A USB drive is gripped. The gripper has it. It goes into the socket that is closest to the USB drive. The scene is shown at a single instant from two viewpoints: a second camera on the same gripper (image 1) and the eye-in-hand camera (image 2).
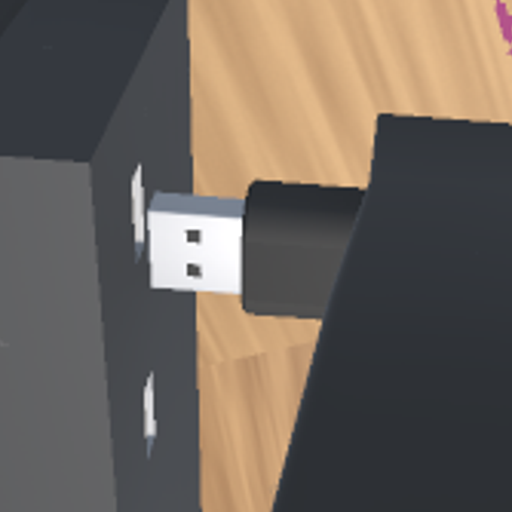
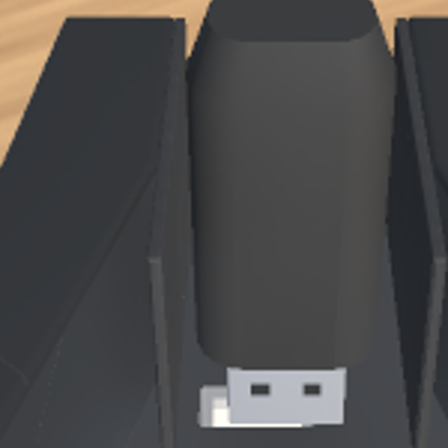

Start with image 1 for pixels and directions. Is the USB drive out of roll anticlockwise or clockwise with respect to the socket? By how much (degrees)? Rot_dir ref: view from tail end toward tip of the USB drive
0°
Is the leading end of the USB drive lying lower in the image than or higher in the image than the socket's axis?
Lower
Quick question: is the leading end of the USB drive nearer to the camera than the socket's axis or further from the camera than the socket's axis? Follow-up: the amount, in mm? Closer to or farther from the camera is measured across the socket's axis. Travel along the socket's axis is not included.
1 mm further
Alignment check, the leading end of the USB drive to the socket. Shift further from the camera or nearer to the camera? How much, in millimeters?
1 mm nearer
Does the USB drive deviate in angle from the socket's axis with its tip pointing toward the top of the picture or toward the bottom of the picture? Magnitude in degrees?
0°
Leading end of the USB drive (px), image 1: [152, 240]
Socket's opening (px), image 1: [138, 213]
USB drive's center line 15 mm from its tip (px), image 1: [270, 249]
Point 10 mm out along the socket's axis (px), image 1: [217, 219]
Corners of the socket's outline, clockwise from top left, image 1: [140, 161], [144, 243], [136, 265], [131, 182]
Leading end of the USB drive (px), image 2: [285, 406]
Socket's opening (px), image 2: [257, 406]
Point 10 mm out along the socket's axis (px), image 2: [257, 344]
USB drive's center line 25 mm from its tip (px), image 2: [288, 236]
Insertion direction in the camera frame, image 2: [0.00, 0.86, 0.51]
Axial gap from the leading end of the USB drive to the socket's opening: 2 mm
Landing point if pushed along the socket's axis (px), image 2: [285, 417]
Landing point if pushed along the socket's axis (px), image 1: [137, 238]
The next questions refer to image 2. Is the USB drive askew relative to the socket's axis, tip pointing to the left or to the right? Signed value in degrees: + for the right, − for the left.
0
